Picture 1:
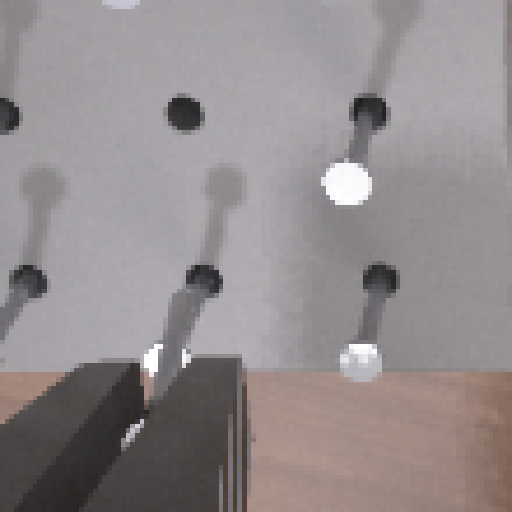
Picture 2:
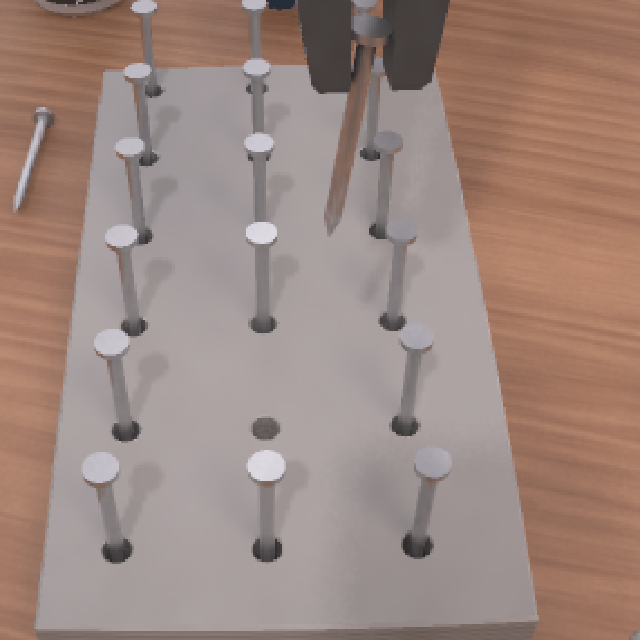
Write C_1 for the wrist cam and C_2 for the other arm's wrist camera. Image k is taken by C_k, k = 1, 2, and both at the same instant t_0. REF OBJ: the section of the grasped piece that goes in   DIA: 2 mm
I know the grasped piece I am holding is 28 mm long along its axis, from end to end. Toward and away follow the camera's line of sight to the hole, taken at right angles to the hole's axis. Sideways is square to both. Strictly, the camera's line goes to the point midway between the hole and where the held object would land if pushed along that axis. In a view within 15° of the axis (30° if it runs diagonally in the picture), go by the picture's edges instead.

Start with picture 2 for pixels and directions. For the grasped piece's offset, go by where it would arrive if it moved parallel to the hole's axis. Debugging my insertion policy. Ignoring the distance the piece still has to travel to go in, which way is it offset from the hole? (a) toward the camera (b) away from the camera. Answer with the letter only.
a
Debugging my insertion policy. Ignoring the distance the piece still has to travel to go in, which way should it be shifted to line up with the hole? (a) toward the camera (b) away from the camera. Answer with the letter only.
b
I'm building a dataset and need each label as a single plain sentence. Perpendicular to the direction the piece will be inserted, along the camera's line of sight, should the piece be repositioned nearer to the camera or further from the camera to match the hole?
It should be repositioned further from the camera.
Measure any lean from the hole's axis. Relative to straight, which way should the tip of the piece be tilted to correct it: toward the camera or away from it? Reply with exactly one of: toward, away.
away
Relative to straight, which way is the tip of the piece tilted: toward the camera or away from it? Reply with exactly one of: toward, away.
toward
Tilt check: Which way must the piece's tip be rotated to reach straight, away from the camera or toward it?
The tip must be rotated 2° away from the camera.
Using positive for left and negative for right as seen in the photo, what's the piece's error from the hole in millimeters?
-7.5 mm
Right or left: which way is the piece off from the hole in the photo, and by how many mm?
Right, 7.5 mm
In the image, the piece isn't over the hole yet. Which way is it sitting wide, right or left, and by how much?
Right, 7.5 mm
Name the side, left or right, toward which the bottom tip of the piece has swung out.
left
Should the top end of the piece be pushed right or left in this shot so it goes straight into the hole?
Left.
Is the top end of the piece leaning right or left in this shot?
Right.
